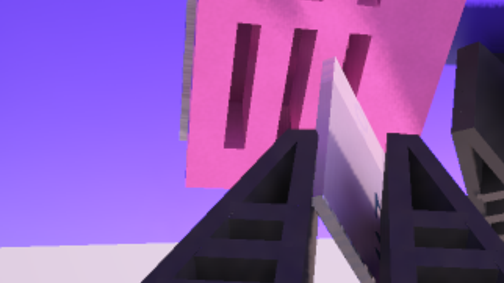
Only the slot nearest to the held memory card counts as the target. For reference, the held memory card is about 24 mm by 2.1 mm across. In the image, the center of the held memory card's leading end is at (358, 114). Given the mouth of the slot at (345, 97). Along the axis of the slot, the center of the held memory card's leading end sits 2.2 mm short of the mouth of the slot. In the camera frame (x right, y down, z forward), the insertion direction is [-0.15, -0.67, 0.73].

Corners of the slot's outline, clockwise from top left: (349, 33), (372, 35), (342, 154), (322, 153)
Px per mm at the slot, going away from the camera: 4.6
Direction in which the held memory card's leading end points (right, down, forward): [0.02, -0.64, 0.77]
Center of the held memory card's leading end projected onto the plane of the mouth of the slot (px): (356, 105)
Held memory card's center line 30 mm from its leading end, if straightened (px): (388, 252)

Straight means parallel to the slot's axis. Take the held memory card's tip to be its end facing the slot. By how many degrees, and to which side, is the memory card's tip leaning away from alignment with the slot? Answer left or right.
9 degrees, right

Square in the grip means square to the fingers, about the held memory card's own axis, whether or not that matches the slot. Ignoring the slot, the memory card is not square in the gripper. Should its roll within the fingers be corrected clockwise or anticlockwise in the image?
Clockwise

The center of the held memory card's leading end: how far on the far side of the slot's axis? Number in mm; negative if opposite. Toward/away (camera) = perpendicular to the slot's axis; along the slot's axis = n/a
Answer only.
2.2

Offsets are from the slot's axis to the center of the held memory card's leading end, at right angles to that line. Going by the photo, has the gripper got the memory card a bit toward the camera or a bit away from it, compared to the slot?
A bit away from the camera, 2.2 mm.

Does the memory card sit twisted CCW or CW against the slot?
It sits twisted 34° CCW.

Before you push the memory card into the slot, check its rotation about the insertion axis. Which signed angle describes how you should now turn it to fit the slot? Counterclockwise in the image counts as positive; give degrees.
-34°

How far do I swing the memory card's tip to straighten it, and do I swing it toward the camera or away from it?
4°, toward the camera

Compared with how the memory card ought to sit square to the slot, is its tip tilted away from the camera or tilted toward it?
Away from the camera
